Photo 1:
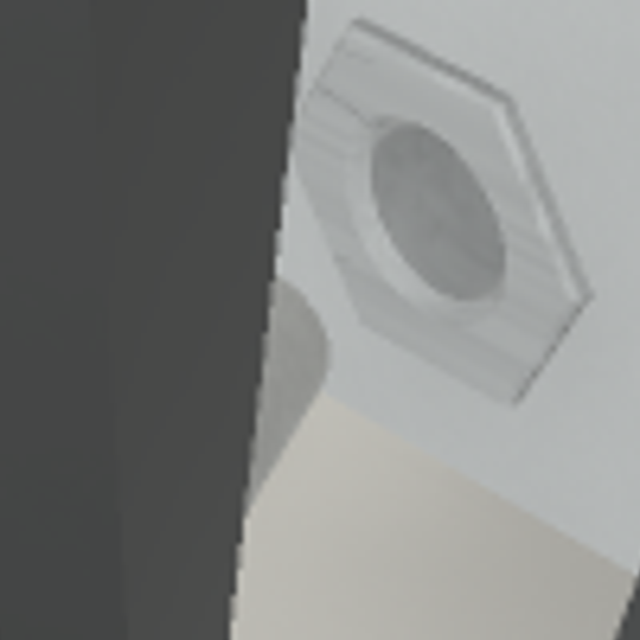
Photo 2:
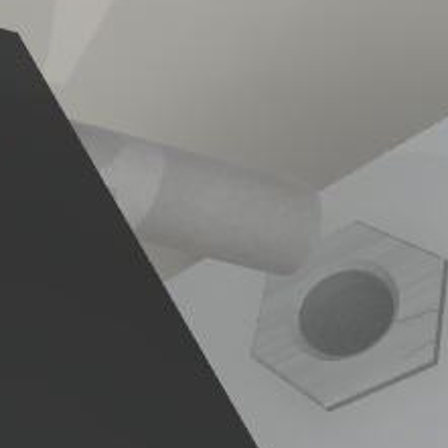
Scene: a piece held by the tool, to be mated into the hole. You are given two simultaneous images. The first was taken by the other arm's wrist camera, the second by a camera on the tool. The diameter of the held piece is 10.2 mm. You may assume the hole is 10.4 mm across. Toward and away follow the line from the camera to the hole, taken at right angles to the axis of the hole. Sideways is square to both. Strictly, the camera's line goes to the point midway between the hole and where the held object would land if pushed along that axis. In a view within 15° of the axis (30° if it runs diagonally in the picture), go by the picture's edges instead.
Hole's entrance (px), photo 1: [424, 221]
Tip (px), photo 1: [239, 337]
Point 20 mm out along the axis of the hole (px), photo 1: [150, 383]
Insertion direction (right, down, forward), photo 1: [0.70, -0.49, 0.52]
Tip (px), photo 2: [288, 228]
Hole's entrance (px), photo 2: [339, 307]
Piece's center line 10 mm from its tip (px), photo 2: [201, 205]
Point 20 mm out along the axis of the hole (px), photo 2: [232, 214]
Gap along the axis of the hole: 11.9 mm
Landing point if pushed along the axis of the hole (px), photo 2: [349, 282]
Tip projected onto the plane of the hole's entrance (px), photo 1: [399, 242]
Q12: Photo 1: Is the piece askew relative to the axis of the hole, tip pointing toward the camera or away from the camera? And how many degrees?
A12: 19° away
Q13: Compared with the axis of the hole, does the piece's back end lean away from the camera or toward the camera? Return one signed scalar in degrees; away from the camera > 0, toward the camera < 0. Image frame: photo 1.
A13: -19
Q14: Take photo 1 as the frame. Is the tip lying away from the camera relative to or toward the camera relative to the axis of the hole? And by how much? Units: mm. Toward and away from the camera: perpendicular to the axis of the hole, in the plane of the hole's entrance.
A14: 3.1 mm away
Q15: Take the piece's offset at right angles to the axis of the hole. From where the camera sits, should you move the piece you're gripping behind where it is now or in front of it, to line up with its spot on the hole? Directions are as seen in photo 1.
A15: In front
